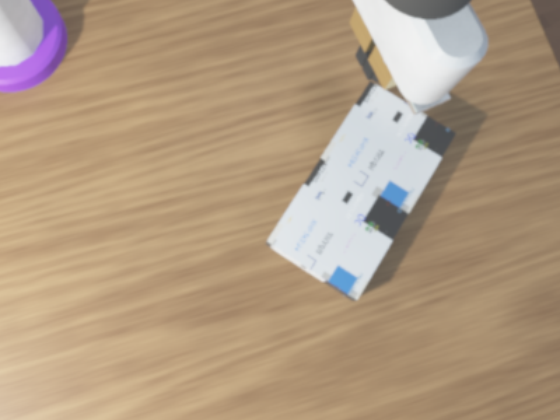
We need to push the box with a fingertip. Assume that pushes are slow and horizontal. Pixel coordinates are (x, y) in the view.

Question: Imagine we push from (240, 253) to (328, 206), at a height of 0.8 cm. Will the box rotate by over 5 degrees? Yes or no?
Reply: No
